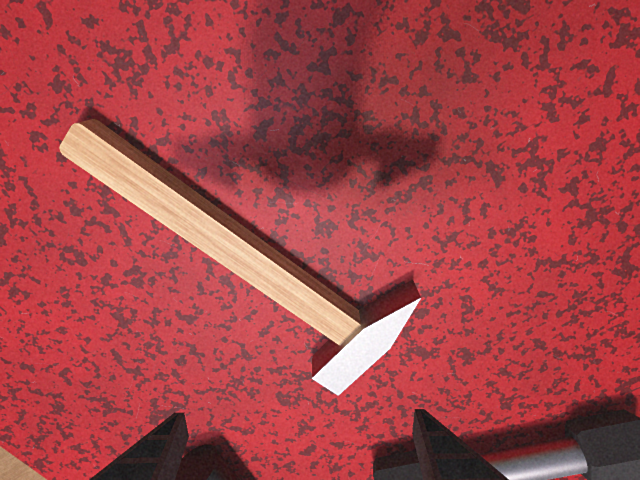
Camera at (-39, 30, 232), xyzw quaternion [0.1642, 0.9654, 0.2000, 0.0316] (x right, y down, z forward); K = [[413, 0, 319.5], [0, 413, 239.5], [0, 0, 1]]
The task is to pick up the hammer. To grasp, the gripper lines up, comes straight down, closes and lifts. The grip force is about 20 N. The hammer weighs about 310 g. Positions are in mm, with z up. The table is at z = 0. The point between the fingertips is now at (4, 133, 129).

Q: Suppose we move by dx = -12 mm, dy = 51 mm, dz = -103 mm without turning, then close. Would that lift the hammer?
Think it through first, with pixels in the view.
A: Open fingertips: (292, 342) and (417, 340)
Their height above the table: 27 mm
Way in: clear.
Between the pads: nothing. They close 4 mm short of it.
Answer: No
